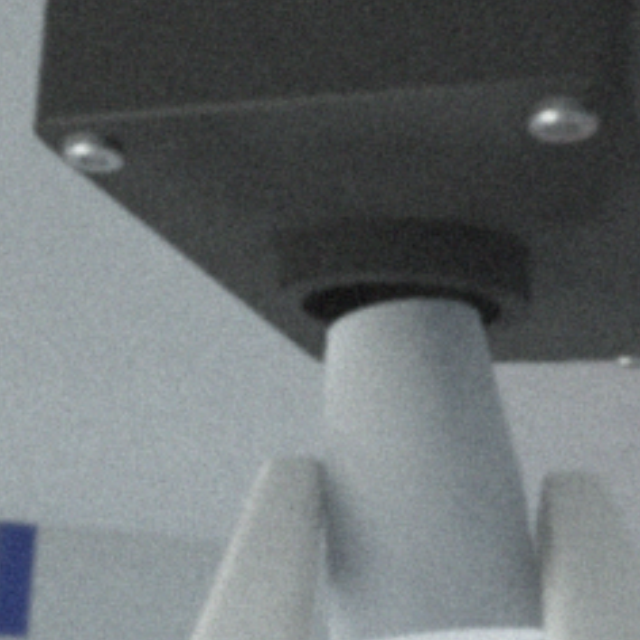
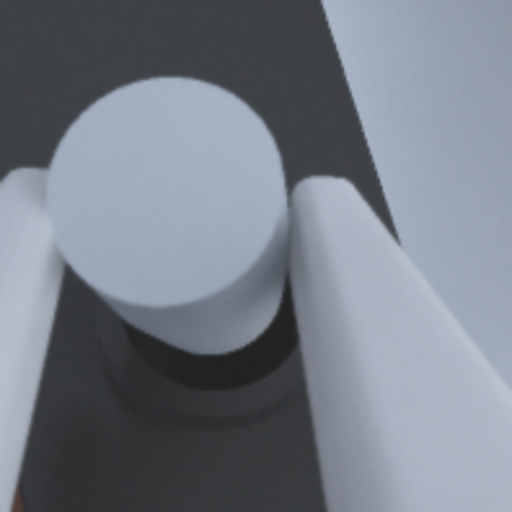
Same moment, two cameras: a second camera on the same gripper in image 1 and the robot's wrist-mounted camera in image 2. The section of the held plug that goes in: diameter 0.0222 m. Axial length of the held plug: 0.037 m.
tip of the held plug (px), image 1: (403, 328)
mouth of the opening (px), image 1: (401, 310)
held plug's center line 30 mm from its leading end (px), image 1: (432, 585)
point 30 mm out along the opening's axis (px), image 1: (386, 571)
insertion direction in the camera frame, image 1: [0.07, -0.99, 0.12]
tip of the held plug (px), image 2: (210, 284)
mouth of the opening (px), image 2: (213, 299)
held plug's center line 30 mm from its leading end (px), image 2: (173, 209)
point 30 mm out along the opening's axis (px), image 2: (223, 198)
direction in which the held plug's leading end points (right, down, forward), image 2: [0.15, 0.29, 0.95]
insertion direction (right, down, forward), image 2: [-0.01, 0.39, 0.92]
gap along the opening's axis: 1.8 mm
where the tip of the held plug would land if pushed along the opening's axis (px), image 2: (210, 289)
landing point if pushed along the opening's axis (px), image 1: (404, 313)
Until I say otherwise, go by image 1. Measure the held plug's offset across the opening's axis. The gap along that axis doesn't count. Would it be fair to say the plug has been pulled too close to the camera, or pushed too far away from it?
pushed
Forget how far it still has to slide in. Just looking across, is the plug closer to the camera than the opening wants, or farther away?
farther away
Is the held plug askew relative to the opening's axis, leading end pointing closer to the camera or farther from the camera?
farther
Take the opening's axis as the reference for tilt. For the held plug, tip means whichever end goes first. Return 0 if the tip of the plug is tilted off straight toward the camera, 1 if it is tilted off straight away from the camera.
1
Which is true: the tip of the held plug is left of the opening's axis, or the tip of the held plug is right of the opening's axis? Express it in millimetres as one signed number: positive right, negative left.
0.4
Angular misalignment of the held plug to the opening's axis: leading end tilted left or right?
left
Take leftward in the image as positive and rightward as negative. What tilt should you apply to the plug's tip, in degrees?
-9°
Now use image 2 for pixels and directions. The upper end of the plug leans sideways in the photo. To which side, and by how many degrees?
Left, 8°
